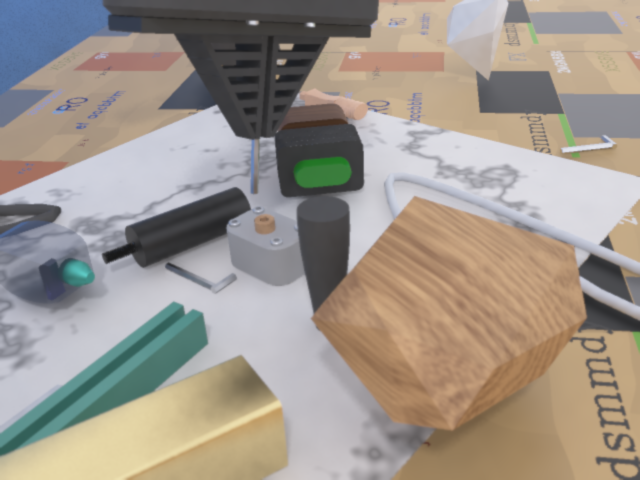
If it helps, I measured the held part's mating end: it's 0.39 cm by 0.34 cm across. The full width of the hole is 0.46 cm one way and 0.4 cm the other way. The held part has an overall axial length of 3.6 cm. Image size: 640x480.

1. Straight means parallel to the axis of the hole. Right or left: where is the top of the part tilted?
right

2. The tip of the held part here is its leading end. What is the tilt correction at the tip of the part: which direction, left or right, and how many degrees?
Right, 7°

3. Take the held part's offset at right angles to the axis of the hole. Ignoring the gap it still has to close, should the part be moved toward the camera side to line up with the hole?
Yes

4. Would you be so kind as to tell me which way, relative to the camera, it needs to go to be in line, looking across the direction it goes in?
Toward the camera

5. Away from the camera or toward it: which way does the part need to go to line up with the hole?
toward

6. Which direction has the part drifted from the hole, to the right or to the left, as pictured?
It has drifted to the left.

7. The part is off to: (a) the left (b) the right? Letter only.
a

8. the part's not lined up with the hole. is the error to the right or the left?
to the left

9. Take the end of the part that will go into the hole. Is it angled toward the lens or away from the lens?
Toward the lens
